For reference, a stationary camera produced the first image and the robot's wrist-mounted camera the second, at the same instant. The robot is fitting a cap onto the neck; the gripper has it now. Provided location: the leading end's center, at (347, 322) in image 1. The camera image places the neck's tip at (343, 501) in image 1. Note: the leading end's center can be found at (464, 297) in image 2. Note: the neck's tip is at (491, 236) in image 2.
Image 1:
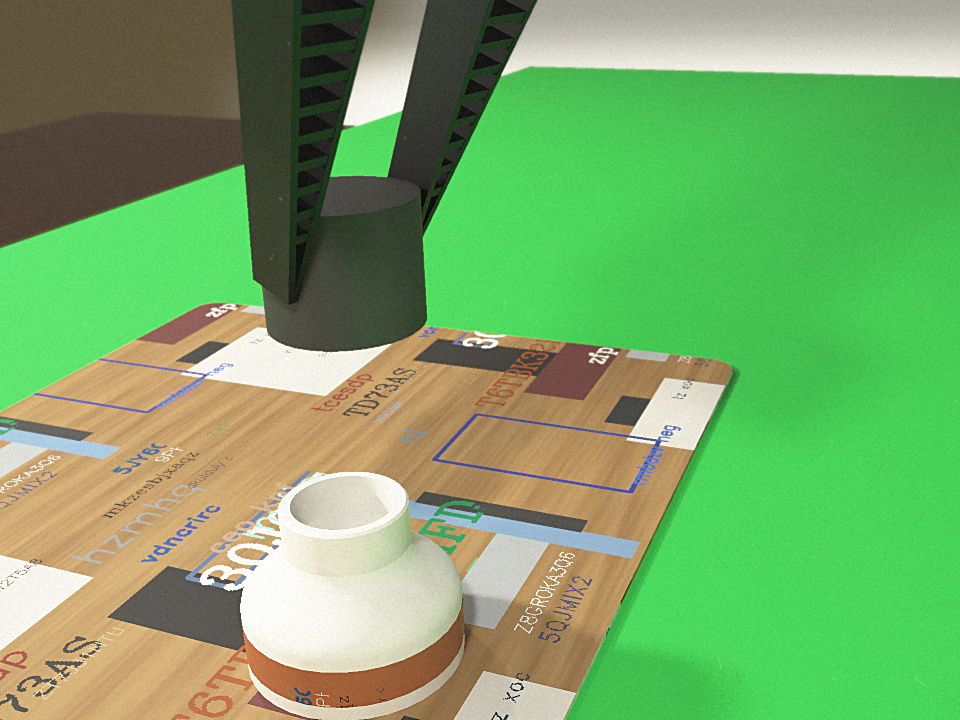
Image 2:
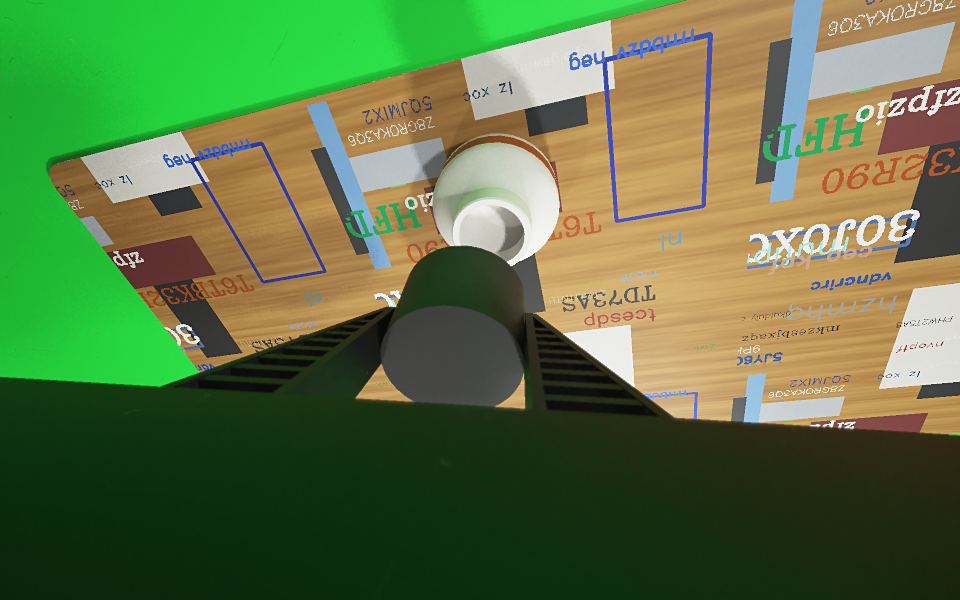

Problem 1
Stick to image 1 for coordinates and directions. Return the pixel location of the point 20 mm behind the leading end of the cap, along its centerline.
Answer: (340, 240)
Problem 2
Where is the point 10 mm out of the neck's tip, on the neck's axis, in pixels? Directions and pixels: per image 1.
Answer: (340, 466)
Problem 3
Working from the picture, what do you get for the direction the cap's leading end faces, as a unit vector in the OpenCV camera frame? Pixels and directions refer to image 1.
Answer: [0.03, 0.92, 0.38]
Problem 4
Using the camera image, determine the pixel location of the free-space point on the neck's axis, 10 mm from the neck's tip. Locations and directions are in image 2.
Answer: (489, 248)
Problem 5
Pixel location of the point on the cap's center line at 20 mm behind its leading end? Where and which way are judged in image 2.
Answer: (456, 338)
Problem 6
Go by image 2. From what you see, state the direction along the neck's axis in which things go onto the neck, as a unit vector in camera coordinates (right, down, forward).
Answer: [0.08, -0.57, 0.82]
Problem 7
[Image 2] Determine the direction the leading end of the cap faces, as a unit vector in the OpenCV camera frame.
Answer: [0.08, -0.57, 0.82]
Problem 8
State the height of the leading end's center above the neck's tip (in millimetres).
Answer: 46.3
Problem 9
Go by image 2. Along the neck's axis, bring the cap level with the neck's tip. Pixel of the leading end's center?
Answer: (477, 232)
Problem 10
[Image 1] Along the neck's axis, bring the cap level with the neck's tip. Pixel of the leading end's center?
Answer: (362, 494)
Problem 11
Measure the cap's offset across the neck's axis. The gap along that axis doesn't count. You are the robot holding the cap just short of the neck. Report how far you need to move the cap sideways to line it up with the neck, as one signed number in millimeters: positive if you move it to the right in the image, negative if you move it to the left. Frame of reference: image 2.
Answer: +5.6 mm
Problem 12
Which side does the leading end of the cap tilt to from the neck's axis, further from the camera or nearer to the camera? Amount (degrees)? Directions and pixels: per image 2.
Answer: 0.0 degrees
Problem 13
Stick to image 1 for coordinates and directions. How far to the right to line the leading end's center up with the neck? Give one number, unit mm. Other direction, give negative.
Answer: -4.9
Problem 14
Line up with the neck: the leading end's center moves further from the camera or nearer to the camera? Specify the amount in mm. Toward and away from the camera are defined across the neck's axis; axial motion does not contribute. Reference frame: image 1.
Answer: 2.8 mm nearer
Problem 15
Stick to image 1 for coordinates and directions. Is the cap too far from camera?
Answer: Yes
